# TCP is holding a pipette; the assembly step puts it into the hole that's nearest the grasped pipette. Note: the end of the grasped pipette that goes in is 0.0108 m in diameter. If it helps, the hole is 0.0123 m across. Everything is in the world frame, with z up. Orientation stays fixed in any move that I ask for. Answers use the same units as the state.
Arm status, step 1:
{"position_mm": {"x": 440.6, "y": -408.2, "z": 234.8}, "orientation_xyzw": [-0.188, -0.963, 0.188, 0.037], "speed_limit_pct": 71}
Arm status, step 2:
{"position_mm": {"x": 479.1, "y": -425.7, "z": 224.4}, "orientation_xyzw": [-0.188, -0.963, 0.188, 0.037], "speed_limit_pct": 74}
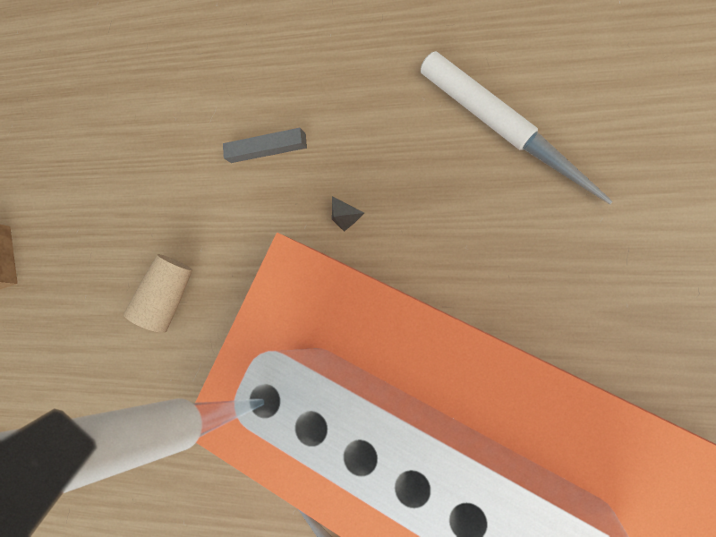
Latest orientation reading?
[-0.188, -0.963, 0.188, 0.037]
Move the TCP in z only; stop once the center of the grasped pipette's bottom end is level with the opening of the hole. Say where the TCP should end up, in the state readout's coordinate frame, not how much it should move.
{"x": 479.1, "y": -425.7, "z": 221.4}
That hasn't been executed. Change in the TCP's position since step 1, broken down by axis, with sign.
{"x": 38.5, "y": -17.5, "z": -10.4}
